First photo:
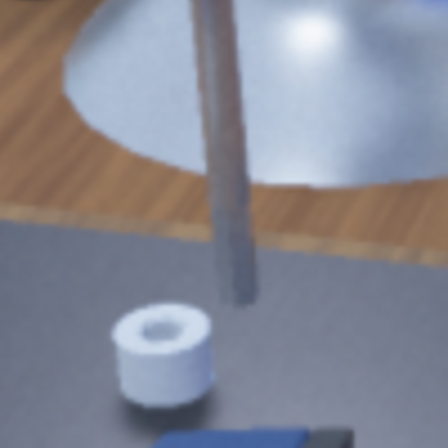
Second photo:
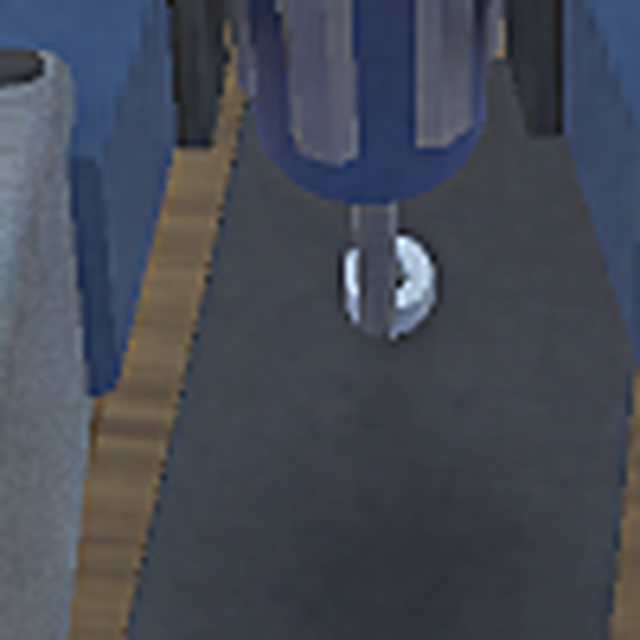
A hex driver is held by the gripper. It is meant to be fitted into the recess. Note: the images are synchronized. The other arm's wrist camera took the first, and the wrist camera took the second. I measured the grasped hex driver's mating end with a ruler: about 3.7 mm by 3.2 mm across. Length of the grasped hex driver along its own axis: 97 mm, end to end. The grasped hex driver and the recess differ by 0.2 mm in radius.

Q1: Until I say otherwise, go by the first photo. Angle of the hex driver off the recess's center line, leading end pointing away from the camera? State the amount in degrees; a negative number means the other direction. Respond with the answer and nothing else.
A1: 0
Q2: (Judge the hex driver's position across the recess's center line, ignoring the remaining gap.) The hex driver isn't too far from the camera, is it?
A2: No, it isn't.
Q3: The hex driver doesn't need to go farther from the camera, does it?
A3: Yes, it does.
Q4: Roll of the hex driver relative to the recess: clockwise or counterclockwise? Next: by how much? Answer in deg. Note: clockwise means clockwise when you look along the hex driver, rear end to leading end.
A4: Unclear from this view: probably between 24° clockwise and 16° counterclockwise. I'd look again from closer, or from another side.
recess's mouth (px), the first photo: (162, 329)
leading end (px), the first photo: (239, 299)
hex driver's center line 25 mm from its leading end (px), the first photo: (215, 39)
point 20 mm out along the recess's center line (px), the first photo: (139, 128)
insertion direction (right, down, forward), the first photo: [0.03, 0.88, 0.48]
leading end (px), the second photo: (378, 322)
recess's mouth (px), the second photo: (387, 272)
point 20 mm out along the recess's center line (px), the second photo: (384, 164)
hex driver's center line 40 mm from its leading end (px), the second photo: (369, 84)
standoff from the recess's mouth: 3.9 mm
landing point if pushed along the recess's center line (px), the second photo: (379, 341)
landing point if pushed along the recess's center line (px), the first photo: (243, 337)
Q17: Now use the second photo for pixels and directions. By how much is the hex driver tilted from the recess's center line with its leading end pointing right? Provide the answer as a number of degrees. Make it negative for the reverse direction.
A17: 0
